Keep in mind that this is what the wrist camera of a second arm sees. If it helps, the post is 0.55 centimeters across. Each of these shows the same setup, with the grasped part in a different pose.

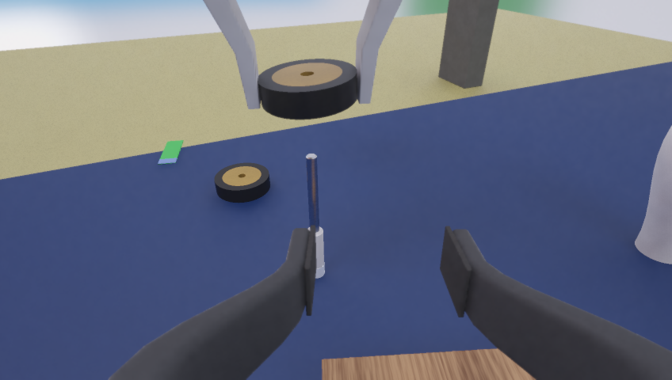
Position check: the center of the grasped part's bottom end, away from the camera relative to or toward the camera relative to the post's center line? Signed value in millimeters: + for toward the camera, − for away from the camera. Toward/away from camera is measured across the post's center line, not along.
2.3
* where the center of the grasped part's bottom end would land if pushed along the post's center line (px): (312, 157)

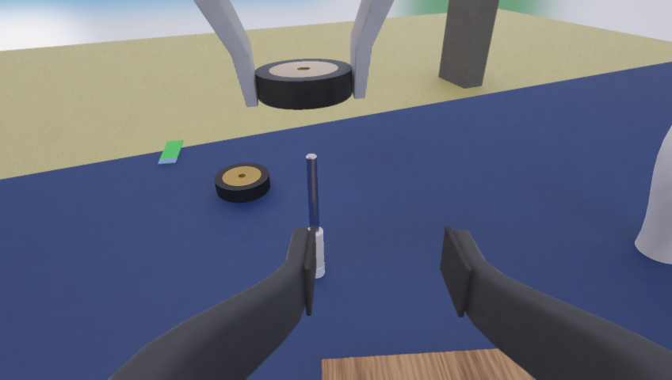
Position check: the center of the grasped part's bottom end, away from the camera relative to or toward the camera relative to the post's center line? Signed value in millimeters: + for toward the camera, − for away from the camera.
-2.7
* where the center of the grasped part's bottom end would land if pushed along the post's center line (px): (308, 153)

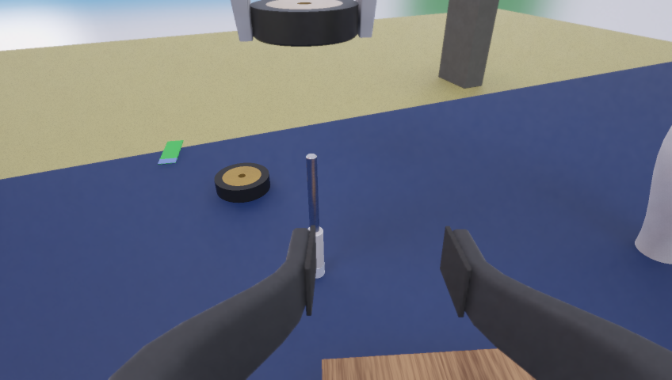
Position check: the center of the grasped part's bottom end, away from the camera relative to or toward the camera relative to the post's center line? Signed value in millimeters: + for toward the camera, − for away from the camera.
0.0
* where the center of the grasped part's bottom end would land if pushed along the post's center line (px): (311, 155)

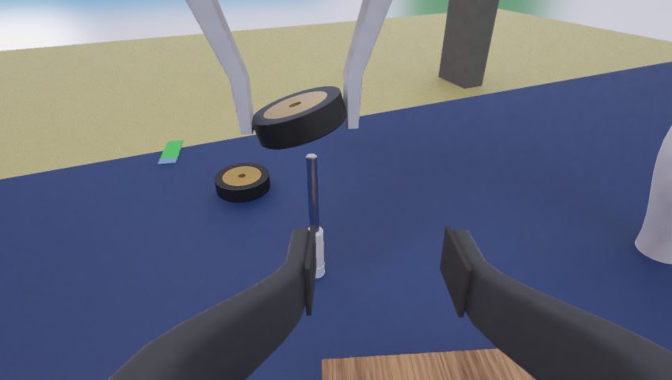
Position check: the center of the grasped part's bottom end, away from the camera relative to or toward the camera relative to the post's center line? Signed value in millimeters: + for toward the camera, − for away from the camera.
1.7
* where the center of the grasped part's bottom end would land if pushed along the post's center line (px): (305, 157)

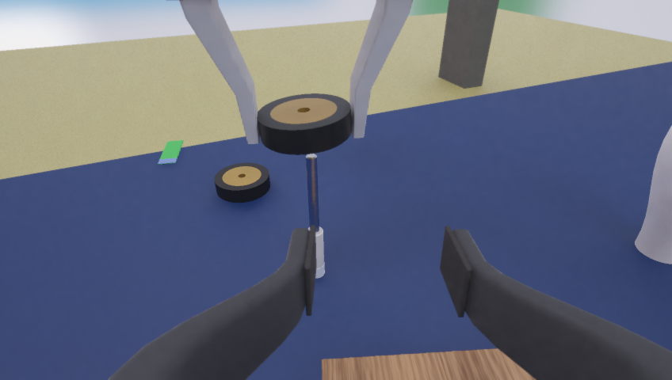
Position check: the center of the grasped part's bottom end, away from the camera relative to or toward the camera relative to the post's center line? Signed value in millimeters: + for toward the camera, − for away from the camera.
1.9
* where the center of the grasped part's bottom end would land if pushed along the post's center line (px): (307, 157)

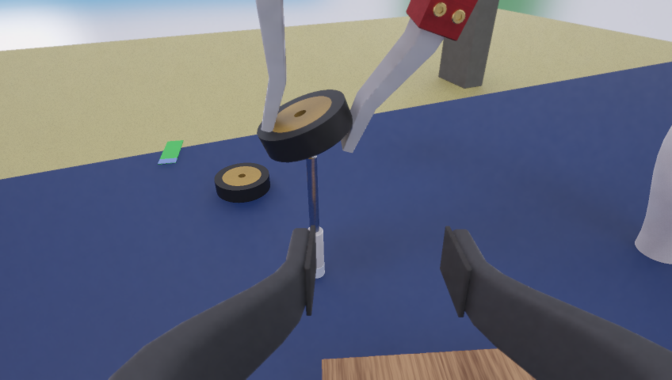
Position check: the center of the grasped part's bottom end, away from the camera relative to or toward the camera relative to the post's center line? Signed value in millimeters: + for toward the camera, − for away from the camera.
3.9
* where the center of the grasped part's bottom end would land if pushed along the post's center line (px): (311, 159)

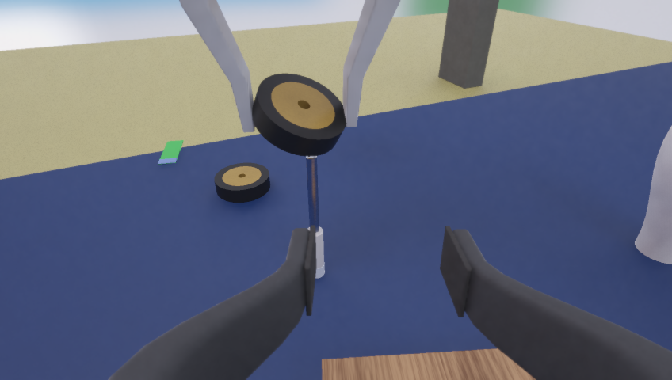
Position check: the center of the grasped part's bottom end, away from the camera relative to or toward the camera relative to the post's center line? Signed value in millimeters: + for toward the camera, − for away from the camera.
-3.7
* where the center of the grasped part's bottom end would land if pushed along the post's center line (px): (297, 152)

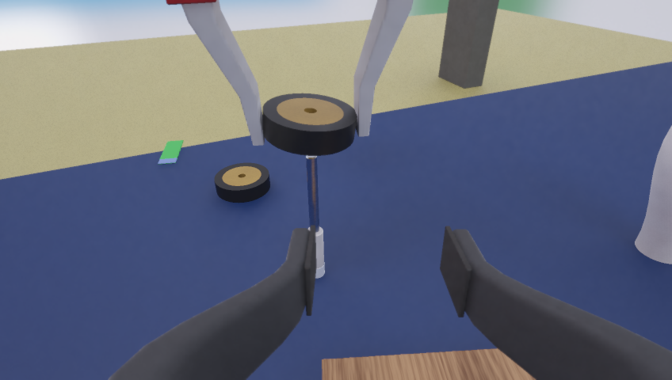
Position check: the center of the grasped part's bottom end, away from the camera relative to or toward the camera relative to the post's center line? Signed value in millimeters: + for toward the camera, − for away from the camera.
1.9
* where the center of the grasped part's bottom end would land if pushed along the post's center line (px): (309, 157)
